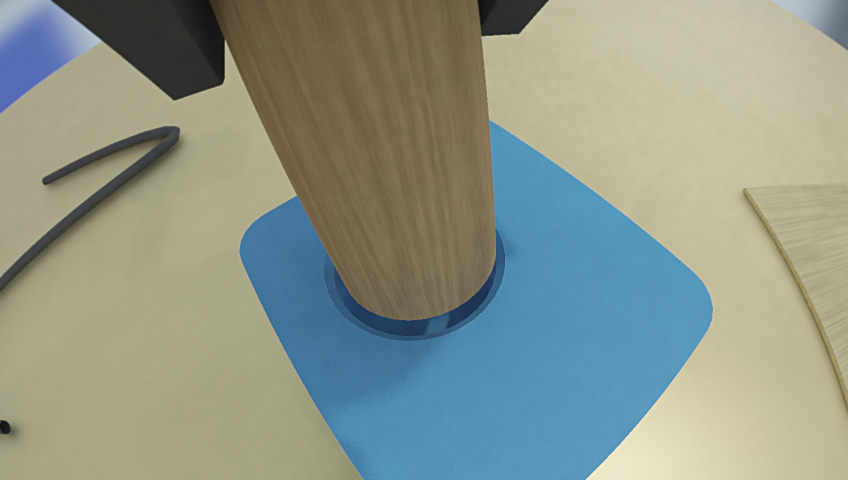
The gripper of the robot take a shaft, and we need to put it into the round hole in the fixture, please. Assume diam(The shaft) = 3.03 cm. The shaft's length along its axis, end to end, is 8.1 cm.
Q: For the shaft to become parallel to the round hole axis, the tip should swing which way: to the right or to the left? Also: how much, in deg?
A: left, 5°
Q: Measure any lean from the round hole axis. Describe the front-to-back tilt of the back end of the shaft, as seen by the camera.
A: Leaning away from the camera
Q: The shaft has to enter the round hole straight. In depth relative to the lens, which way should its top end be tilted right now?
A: Toward the lens
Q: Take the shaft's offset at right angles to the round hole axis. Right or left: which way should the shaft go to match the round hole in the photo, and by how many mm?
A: Left, 0.9 mm
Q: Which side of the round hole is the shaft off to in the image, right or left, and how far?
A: Right, 0.9 mm
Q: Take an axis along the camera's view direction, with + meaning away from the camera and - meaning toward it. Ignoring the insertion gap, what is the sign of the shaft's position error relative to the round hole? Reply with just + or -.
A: -
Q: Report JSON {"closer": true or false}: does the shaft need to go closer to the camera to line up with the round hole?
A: {"closer": false}
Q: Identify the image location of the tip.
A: (416, 251)
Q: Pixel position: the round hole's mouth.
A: (413, 255)
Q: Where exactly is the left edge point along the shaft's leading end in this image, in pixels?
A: (341, 267)
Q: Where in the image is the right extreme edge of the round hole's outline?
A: (494, 242)
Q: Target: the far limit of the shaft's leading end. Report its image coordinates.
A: (409, 199)
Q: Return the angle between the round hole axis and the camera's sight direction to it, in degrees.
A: 36°
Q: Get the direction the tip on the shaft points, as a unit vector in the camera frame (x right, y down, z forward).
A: [0.16, 0.66, 0.74]
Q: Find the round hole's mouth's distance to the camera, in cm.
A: 8.0 cm
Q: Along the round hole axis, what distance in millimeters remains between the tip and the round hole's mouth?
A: 5.8 mm
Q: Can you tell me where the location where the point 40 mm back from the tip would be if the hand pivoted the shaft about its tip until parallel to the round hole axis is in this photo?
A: (388, 53)
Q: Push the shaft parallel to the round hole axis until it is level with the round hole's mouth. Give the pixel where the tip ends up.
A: (419, 267)
